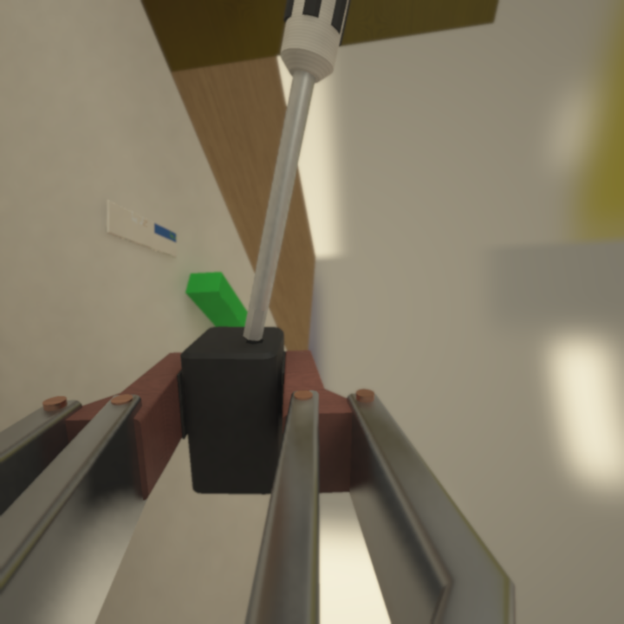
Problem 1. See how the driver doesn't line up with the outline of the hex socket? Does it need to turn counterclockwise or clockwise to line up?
counterclockwise

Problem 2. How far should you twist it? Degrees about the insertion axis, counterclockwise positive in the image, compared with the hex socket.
+13

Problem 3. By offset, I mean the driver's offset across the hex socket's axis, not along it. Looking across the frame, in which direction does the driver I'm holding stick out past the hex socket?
To the left.

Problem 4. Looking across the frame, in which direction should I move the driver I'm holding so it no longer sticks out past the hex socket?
To the right.

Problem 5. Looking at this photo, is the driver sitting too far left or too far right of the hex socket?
It's sitting too far left.

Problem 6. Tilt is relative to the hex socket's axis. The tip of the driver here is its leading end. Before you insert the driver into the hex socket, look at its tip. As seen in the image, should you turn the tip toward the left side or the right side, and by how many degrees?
The right side, 13 degrees

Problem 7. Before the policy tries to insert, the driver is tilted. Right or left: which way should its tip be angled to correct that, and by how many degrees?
Right, 13 degrees

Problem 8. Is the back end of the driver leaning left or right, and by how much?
Right, 13°

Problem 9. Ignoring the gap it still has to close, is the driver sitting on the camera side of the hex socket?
Yes

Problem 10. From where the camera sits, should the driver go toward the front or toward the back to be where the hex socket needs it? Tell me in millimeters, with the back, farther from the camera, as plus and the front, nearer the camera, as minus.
+4.1 mm

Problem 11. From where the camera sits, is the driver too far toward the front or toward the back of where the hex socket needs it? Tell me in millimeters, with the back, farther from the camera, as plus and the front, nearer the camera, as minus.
-4.1 mm

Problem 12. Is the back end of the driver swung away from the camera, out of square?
No

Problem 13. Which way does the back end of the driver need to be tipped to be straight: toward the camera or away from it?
The back end needs to be tipped away from the camera.
